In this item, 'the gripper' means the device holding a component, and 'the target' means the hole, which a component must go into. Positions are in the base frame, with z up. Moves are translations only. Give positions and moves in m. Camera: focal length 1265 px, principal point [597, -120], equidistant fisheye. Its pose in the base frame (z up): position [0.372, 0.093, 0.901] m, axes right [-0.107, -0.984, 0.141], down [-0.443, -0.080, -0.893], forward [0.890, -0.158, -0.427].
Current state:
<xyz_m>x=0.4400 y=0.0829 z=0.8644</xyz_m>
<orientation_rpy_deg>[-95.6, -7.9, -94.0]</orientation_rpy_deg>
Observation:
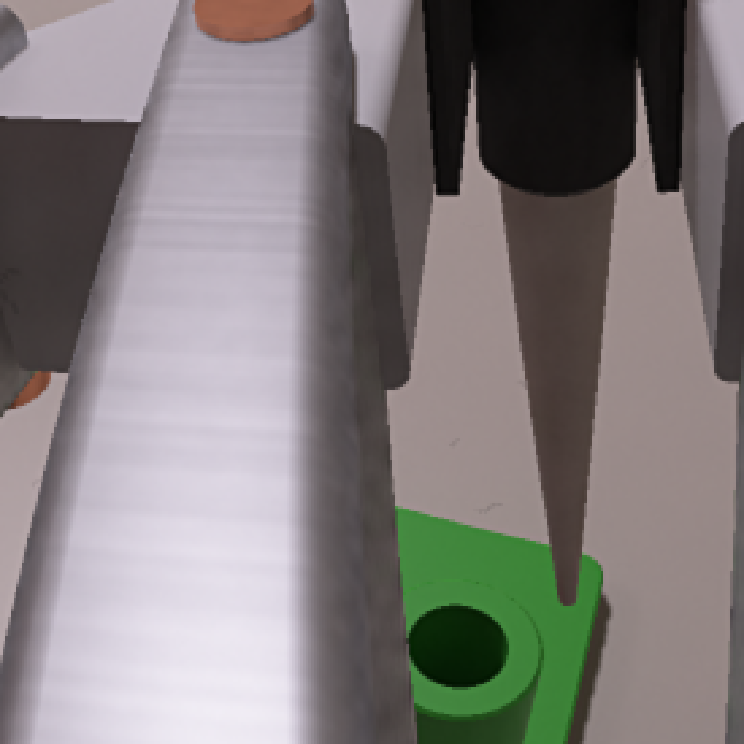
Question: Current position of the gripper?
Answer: x=0.4400 y=0.0829 z=0.8644

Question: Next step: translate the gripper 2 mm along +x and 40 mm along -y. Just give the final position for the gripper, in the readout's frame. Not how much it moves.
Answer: x=0.4420 y=0.0429 z=0.8644
